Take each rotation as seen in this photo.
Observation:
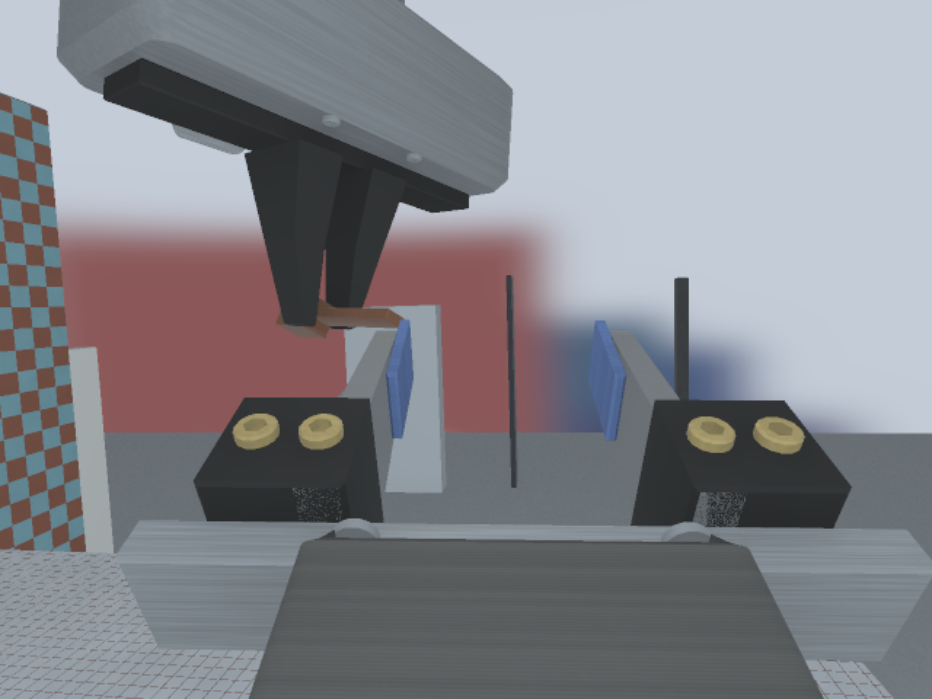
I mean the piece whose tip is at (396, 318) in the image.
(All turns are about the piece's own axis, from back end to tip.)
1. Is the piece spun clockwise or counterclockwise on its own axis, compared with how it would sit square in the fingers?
Clockwise

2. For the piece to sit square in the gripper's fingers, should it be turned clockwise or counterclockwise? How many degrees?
20° counterclockwise

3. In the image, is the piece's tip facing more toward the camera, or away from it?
Toward
